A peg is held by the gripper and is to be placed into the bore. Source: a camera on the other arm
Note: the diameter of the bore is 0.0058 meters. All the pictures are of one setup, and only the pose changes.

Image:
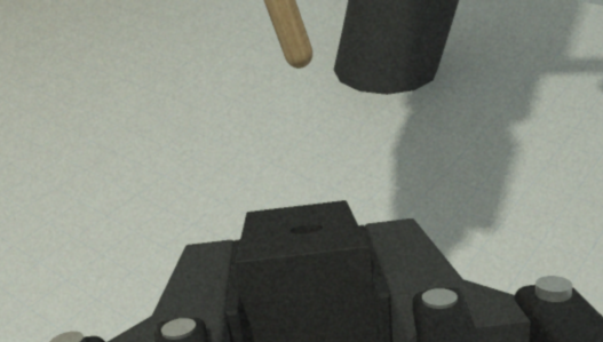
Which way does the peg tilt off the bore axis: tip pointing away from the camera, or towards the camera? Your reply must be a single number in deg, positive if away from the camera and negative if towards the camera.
10
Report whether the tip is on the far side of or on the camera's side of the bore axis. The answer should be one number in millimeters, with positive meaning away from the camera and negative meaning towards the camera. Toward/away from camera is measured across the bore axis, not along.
-0.2
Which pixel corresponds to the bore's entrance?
(306, 229)

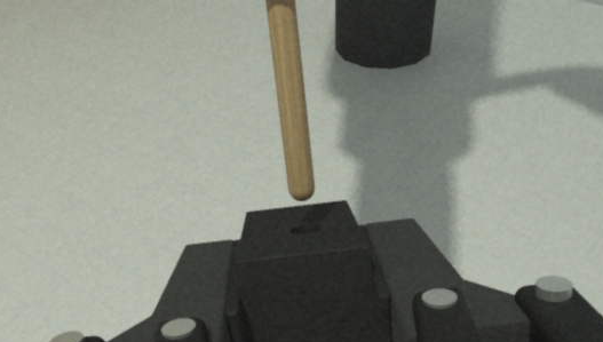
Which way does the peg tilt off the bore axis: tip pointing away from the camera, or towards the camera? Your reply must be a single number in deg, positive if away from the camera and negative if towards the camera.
0
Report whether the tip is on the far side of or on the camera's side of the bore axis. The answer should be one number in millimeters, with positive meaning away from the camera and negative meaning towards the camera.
0.0
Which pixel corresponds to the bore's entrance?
(306, 229)

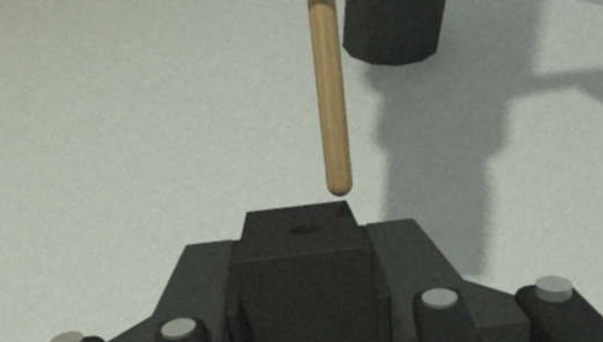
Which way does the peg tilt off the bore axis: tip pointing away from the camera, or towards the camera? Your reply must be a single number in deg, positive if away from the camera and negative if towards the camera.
-2
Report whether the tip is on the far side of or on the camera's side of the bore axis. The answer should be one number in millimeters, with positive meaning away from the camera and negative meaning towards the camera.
2.8
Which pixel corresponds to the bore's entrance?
(306, 229)

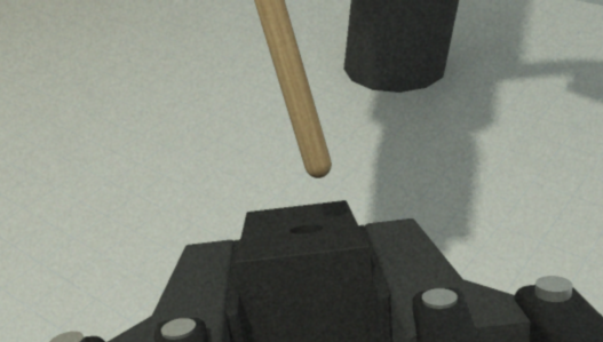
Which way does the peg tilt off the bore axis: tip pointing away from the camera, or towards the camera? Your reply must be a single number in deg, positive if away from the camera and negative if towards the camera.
-3
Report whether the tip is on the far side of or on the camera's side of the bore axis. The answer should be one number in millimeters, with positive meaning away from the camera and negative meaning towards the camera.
-1.0
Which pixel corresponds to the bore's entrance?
(306, 229)

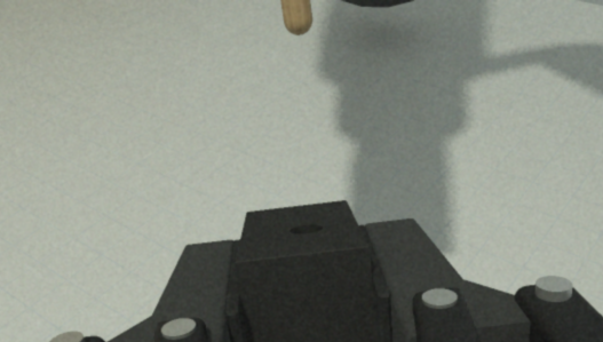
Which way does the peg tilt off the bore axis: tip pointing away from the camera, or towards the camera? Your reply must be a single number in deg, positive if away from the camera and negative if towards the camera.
3
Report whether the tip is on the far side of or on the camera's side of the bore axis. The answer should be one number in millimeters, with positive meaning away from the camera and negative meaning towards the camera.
0.4
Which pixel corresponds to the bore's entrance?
(306, 229)

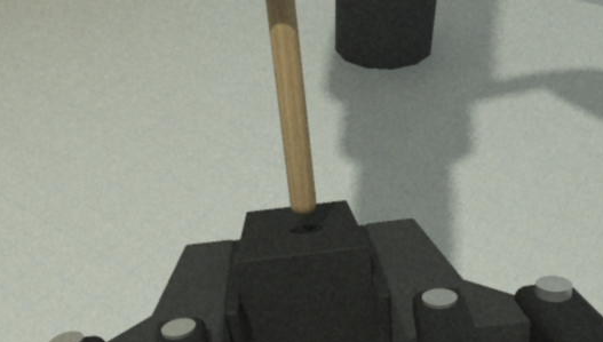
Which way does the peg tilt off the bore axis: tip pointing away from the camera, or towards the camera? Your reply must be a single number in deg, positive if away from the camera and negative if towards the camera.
0
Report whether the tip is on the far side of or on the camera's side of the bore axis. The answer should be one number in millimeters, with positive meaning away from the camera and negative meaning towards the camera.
0.3
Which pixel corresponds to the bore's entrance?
(306, 229)

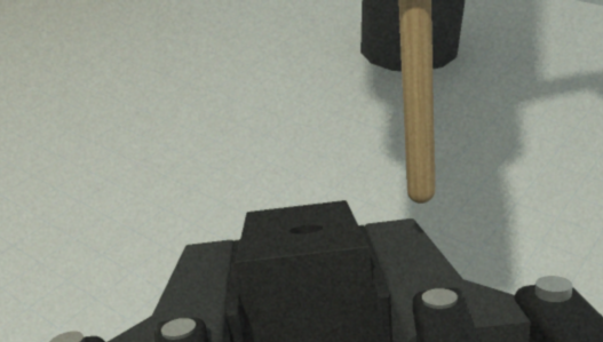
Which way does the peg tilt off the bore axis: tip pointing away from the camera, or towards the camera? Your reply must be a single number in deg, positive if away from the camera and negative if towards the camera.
5
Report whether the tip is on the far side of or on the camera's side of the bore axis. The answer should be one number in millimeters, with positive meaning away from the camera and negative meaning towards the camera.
-2.8
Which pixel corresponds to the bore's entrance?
(306, 229)

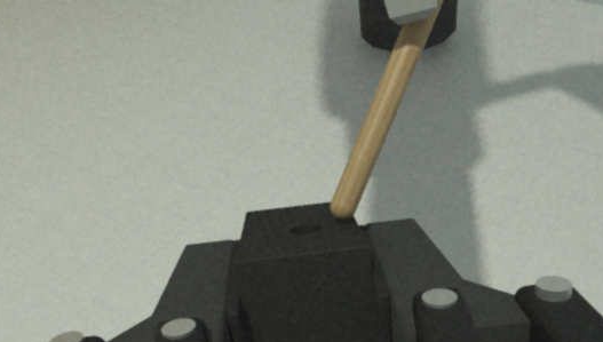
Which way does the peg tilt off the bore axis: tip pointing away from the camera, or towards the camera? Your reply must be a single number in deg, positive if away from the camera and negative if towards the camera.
-12
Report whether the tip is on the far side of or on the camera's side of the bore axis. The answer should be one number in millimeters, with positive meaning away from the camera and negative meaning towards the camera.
0.0
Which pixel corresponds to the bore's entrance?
(306, 229)
